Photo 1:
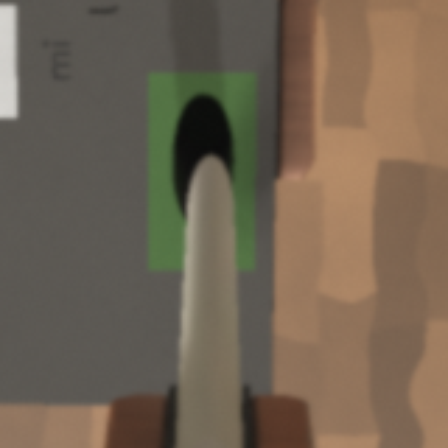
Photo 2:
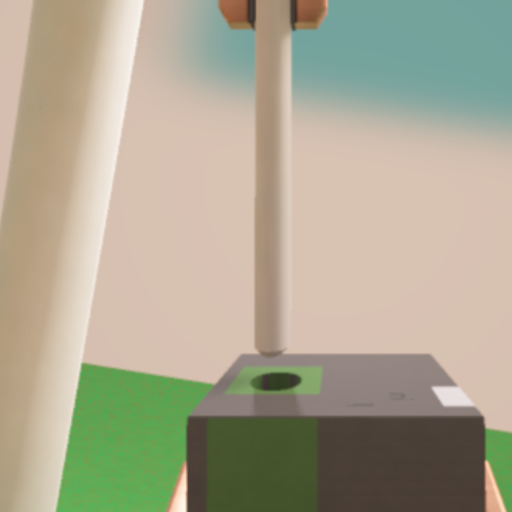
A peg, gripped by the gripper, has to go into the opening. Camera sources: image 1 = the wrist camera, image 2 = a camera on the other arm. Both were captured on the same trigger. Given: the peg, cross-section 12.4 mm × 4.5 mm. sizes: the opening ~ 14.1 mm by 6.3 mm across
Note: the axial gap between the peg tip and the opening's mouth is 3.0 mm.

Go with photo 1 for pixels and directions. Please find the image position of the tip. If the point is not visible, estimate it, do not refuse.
[210, 214]
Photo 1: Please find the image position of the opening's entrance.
[203, 161]
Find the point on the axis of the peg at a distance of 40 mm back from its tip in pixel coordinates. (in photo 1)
[209, 408]
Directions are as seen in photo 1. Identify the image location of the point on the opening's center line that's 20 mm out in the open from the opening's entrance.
[201, 237]
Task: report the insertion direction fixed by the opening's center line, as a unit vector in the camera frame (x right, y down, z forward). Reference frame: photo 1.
[-0.02, -0.15, 0.99]
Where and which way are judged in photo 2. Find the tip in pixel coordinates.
[272, 351]
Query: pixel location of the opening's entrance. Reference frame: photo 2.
[276, 380]
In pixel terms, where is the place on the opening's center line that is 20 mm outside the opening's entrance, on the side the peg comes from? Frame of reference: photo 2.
[277, 216]
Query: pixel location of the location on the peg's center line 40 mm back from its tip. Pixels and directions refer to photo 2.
[273, 40]
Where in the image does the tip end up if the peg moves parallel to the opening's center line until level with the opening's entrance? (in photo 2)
[272, 375]
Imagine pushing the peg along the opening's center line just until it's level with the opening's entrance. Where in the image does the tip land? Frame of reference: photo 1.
[210, 203]
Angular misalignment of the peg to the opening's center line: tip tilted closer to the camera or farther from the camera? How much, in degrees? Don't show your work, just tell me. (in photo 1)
Farther, 1°
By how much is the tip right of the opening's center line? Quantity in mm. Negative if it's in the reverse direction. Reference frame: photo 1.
0.8
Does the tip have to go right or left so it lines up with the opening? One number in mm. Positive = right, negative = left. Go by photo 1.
-0.8
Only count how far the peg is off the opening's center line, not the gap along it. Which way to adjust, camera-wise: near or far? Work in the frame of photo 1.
Near.
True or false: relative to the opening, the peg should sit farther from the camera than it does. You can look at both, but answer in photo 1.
False
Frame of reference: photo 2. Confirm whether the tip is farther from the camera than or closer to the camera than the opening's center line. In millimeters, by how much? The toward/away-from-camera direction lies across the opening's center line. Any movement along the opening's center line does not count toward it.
Farther, 4.4 mm
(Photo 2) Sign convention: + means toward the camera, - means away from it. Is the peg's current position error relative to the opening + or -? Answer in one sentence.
The error is -.
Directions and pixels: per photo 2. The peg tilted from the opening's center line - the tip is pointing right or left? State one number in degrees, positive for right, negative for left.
0
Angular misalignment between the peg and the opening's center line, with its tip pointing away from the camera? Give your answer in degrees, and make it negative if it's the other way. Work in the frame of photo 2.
1
